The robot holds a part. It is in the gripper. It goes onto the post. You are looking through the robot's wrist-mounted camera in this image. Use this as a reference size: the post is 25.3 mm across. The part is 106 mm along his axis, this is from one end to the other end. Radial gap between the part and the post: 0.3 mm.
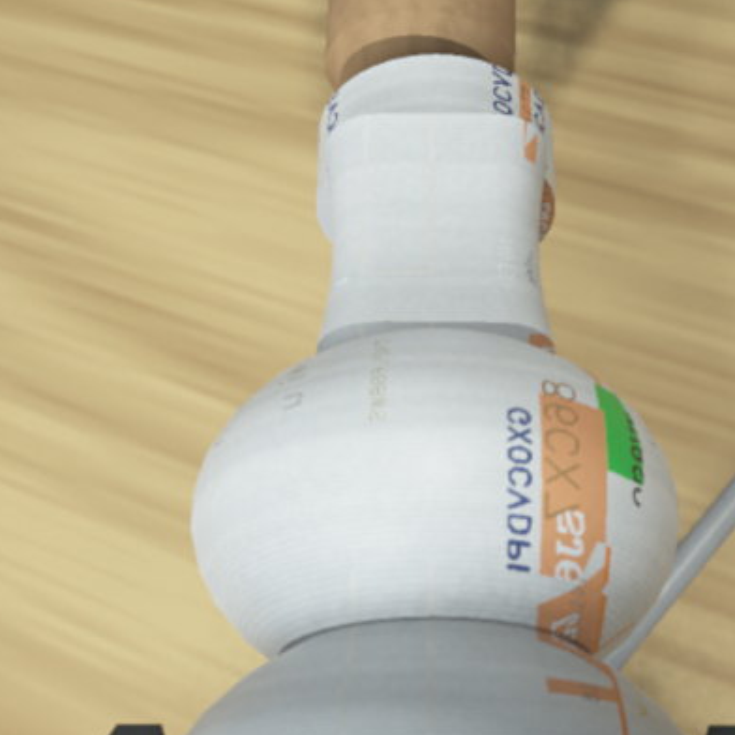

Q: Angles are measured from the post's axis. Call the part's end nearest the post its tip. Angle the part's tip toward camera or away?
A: toward
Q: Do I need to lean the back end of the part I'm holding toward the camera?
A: No.
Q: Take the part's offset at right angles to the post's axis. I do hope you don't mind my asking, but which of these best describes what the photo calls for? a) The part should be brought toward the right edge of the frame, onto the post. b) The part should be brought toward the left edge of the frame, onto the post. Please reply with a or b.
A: b
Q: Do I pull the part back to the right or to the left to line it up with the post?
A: left
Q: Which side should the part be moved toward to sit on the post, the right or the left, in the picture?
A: left
